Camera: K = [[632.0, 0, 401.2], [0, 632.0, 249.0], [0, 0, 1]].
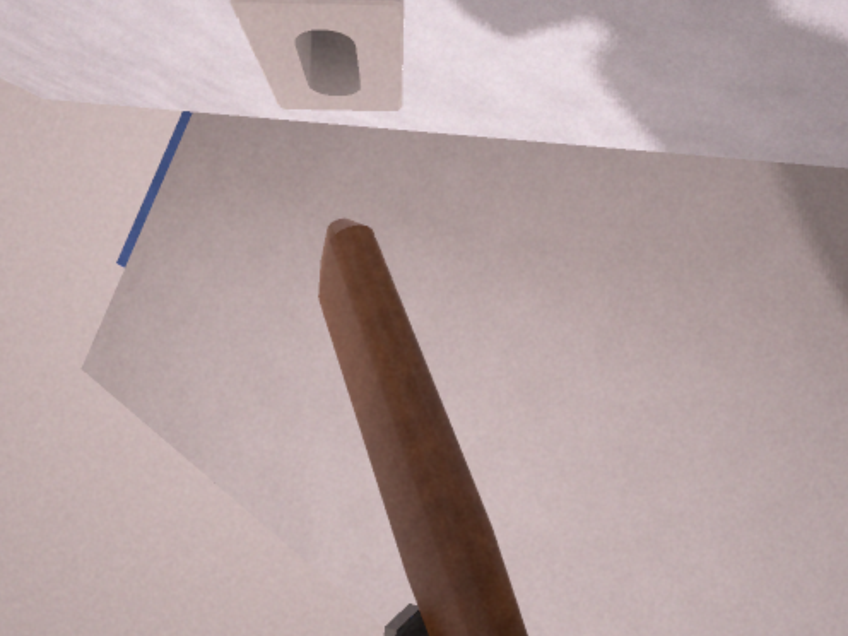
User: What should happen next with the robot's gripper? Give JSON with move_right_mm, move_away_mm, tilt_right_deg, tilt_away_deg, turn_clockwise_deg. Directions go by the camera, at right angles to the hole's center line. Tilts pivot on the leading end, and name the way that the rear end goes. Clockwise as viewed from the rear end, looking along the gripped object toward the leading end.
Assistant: {"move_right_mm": -1.7, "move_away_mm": -4.9, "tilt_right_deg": -17, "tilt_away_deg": 27, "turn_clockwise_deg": -17}

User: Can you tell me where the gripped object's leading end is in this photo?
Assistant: [336, 243]

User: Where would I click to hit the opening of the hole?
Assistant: [330, 66]

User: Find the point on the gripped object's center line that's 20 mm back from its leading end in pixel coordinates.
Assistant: [384, 379]

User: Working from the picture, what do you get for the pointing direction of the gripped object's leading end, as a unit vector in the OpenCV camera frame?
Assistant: [-0.33, -0.78, 0.53]

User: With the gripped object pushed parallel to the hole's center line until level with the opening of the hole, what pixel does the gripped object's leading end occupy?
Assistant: [342, 83]
